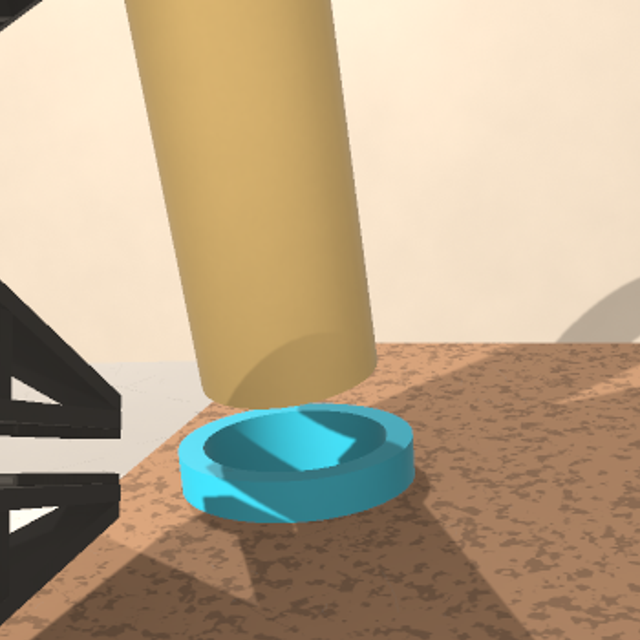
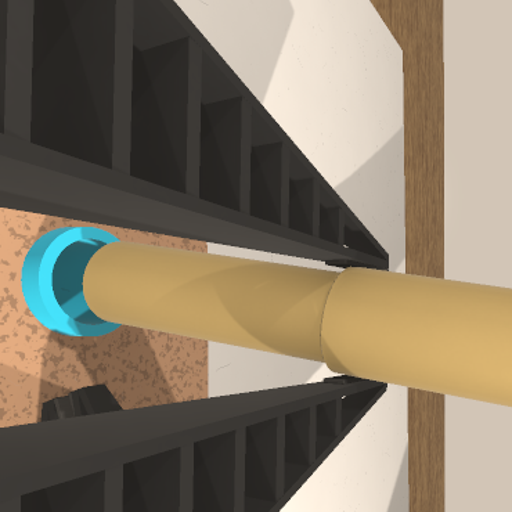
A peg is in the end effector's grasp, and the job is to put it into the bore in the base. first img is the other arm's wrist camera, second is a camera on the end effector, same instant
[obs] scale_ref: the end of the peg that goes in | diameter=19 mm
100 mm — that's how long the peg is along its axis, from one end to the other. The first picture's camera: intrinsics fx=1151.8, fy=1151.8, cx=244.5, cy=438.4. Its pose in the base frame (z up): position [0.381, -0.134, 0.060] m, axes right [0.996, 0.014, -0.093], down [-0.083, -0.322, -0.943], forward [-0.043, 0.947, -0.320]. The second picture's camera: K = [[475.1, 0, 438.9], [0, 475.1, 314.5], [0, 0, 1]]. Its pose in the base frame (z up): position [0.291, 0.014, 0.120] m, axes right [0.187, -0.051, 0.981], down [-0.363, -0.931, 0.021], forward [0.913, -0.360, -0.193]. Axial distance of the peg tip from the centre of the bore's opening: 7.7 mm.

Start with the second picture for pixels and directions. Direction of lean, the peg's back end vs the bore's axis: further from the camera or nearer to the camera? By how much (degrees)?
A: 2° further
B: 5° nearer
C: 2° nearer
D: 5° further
C
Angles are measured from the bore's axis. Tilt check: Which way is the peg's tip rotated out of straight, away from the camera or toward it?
The tip is rotated 2° away from the camera.
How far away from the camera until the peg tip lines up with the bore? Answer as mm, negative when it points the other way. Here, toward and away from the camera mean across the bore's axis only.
0
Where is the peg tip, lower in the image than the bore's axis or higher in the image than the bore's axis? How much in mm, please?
0 mm
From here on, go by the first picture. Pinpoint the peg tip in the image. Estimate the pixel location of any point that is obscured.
(289, 371)
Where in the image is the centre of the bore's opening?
(294, 439)
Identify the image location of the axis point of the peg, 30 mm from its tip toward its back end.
(241, 84)
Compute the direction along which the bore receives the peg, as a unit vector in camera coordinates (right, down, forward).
[0.09, 0.94, 0.32]
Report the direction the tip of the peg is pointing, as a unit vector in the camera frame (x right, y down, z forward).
[0.17, 0.89, 0.42]
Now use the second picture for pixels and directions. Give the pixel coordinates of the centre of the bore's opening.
(94, 282)
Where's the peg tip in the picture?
(122, 282)
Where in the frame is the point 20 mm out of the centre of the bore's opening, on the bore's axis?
(168, 282)
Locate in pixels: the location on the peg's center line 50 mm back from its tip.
(318, 314)
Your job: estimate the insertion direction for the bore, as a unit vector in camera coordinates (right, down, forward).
[-0.98, -0.02, 0.19]
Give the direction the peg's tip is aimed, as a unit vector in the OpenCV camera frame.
[-0.96, -0.15, 0.22]
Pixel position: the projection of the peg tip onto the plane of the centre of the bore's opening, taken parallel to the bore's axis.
(94, 281)
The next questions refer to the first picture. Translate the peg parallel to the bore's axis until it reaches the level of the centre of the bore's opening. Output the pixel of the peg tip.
(294, 438)
